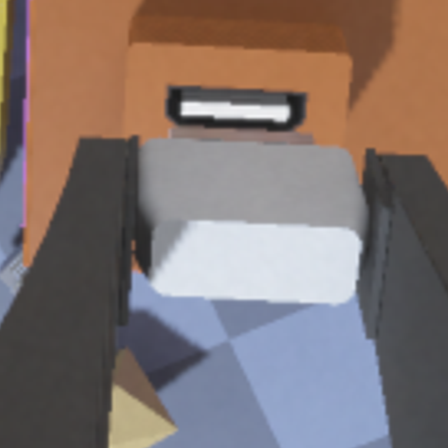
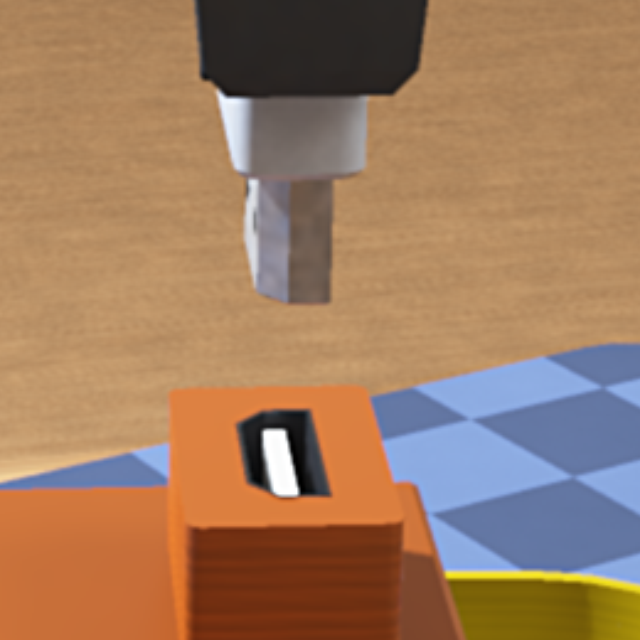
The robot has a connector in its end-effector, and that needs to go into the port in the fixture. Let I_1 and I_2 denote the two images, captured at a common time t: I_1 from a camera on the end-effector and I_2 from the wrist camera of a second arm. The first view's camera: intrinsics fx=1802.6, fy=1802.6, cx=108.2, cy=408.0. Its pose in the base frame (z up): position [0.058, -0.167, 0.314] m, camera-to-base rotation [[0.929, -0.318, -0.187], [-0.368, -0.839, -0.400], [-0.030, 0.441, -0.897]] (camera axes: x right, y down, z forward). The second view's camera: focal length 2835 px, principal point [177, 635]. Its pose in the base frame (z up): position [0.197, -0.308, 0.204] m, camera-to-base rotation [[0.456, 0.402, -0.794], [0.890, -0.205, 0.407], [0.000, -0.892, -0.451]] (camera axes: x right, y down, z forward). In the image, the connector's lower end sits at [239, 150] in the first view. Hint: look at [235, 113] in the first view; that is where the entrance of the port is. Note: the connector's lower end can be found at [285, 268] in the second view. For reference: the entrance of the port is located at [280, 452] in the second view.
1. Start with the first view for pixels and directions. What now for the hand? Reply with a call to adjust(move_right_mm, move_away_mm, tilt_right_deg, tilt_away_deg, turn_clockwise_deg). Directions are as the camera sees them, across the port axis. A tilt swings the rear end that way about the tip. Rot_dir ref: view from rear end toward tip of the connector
adjust(0.0, 0.1, 0, 0, 0)
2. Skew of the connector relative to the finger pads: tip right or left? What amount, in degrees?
Left, 1°
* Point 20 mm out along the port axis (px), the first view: [242, 174]
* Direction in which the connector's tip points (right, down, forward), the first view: [0.02, -0.44, 0.90]
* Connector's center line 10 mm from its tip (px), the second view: [288, 117]
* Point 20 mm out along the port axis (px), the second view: [286, 161]
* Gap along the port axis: 12.9 mm
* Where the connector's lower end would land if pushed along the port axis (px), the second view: [282, 452]
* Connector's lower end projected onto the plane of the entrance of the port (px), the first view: [235, 112]
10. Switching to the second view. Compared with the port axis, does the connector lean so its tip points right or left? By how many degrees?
0°
